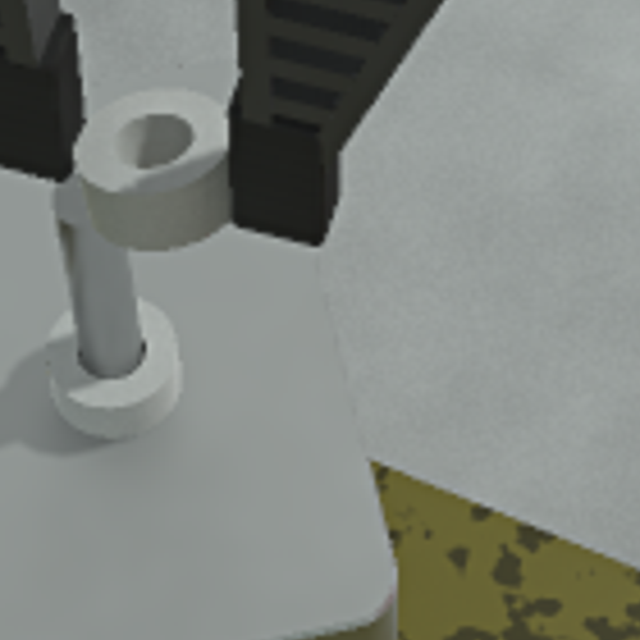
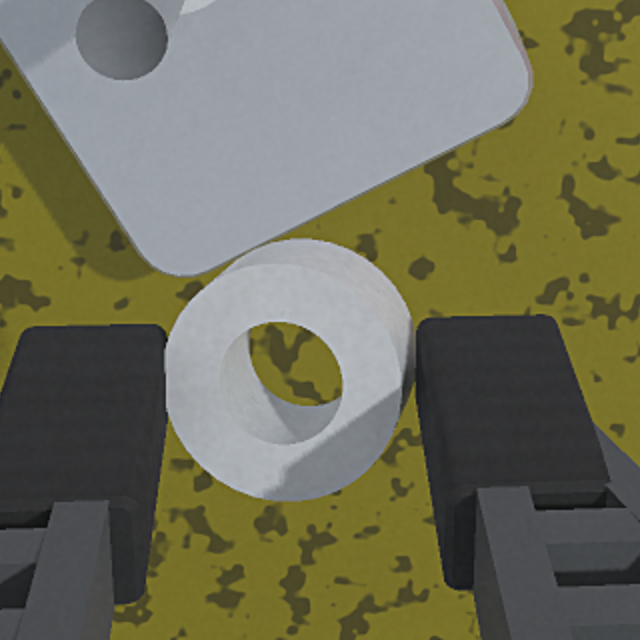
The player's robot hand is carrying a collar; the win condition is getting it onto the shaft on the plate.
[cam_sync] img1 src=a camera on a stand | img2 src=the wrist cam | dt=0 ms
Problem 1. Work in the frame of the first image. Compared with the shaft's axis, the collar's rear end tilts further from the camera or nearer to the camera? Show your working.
If it were straight, the collar would be seen about 33° from end-on
It's seen about 49° from end-on
Its rear end leans 49 - 33 = 16° further from the camera, so its leading end points nearer to the camera
=> further
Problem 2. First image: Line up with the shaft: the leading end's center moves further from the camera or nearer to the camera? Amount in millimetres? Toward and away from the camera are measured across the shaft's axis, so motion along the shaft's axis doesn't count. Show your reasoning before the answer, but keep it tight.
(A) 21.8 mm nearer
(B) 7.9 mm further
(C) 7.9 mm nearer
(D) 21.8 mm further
The first image: leading end at [166, 199], shaft at [86, 198]
The second image: leading end at [306, 349], shaft at [121, 37]
Let g be the gap along the axis, d the offset away from the first image's camera, and s the offset to the right in the first image
s ≈ 9.2 mm
In the first image it looks -1.6 mm out along the axis: 0.55 g + 0.84 d - 0.02 s = -1.6
In the second image it looks 15.7 mm out along the axis: 0.32 g - 0.58 d - 0.74 s = 15.7
Solving: g = 30.8 mm, d = -21.8 mm
=> D
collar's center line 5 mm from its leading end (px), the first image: [158, 165]
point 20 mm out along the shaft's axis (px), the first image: [70, 105]
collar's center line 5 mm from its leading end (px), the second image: [291, 368]
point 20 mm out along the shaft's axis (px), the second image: [86, 110]
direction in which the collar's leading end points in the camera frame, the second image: [0.13, -0.11, 0.98]
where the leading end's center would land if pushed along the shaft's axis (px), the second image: [313, 194]
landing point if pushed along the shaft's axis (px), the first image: [184, 338]
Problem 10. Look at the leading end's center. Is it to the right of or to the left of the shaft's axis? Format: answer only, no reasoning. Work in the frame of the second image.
right
